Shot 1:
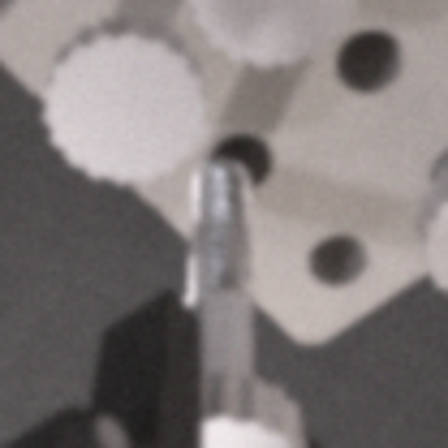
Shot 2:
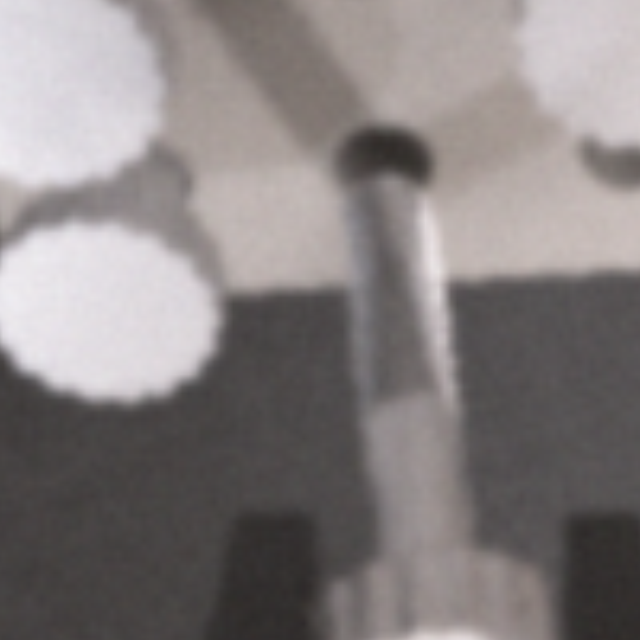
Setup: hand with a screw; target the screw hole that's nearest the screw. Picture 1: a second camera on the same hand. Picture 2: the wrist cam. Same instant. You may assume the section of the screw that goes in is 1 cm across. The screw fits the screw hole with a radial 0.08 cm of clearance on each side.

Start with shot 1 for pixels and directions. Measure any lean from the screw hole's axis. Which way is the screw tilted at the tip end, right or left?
Right

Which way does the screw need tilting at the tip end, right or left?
Left

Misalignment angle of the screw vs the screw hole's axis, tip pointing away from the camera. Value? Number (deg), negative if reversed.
-11

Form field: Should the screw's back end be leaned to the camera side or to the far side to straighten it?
The back end should be leaned 11° to the camera side.

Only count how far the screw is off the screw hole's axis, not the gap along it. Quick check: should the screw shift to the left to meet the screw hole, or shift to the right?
It should shift to the right.

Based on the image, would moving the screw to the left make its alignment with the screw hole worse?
Yes

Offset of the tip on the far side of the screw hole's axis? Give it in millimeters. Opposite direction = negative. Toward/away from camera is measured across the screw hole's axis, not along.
2.2

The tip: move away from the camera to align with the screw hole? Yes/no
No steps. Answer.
No
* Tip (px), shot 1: (222,180)
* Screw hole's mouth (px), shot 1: (241,162)
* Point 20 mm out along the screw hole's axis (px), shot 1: (247,220)
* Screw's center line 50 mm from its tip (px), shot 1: (217,404)
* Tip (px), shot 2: (384,205)
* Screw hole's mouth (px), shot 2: (384,165)
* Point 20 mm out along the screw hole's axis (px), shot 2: (375,274)
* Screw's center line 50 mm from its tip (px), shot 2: (429,585)
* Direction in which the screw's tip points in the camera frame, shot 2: [-0.11, -0.69, 0.71]
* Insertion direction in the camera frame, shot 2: [0.01, -0.58, 0.81]
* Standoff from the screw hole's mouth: 1.9 mm
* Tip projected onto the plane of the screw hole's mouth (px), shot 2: (385,195)
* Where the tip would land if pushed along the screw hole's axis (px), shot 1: (221,175)

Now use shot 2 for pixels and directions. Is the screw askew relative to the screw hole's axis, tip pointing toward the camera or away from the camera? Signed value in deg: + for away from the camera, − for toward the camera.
-8

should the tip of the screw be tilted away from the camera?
yes
